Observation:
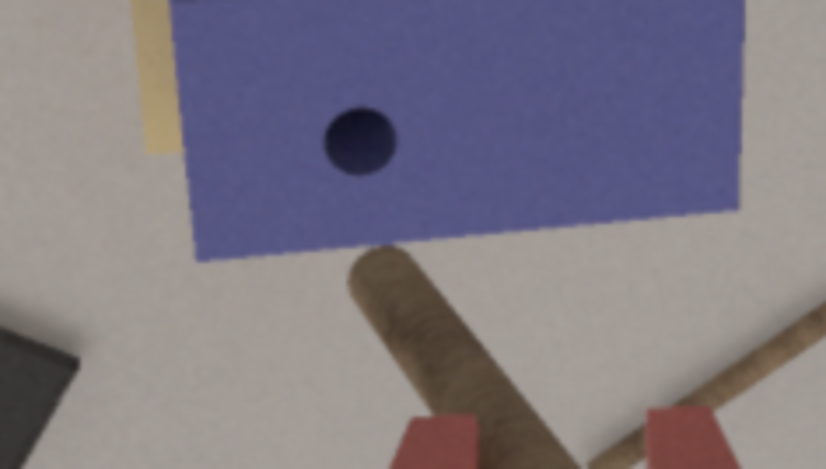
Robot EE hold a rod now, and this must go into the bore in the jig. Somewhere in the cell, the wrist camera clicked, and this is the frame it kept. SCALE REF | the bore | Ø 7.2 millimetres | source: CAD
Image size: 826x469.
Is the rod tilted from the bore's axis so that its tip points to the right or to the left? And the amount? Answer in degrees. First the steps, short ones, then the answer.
Tip at [383, 278]
30 mm back along its center line: [512, 453]
If it were straight, that would be at [446, 462]
The difference has a component of 66.0 px to the right
At about 15.6 px/mm, that's 66.0 / 15.6 = 4.2 mm
Its rear end leans asin(4.2 / 30) = 8° that way, so its tip points to the left
=> left, 8°

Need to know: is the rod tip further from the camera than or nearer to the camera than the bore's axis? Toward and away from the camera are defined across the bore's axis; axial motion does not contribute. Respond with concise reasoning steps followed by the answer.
Tip at [383, 278], bore at [360, 141]
Gap along the axis ≈ 37.1 mm
Pushed straight in, it lands at [331, 129]
Its miss has a component of 21.2 px nearer to the camera
Scale that way ≈ 9.62 px/mm
Offset = 21.2 / 9.62 = 2.2 mm
=> nearer

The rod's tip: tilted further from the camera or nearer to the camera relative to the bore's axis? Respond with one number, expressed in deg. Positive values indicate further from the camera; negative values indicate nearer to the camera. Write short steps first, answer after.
Tip at [383, 278]
30 mm back along its center line: [512, 453]
If it were straight, that would be at [446, 462]
The difference has a component of 17.7 px further from the camera
At about 13.18 px/mm, that's 17.7 / 13.18 = 1.3 mm
Its rear end leans asin(1.3 / 30) = 2° that way, so its tip points nearer to the camera
=> -2

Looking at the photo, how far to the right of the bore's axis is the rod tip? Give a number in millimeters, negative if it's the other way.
-2.2

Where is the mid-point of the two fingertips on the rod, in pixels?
[562, 450]

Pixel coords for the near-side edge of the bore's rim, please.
[349, 109]

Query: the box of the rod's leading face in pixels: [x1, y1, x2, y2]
[347, 245, 418, 312]

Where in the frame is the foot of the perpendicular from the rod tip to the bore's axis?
[418, 292]
